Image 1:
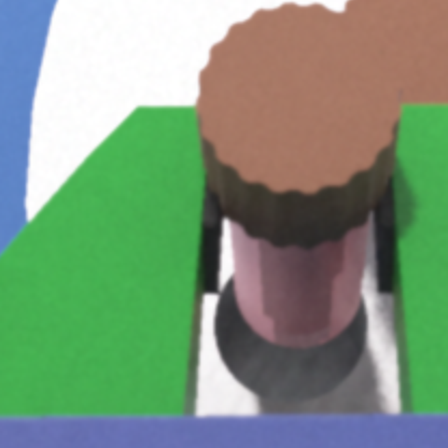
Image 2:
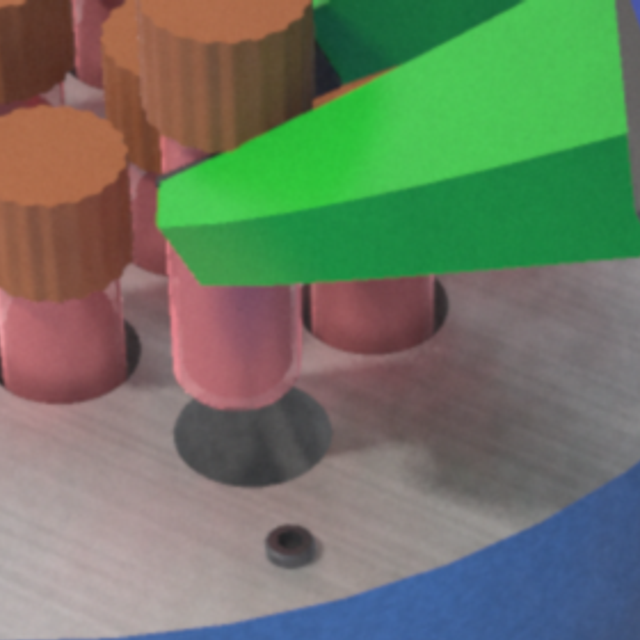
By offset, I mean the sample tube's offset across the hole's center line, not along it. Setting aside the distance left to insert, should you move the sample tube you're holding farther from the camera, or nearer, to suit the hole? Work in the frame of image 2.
Nearer

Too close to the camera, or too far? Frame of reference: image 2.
Too far.

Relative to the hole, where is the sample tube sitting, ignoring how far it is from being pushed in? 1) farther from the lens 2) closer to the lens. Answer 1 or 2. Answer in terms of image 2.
1

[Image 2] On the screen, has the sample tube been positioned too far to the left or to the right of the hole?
It has been positioned too far to the left.

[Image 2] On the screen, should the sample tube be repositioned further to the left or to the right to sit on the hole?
It should be repositioned further to the right.
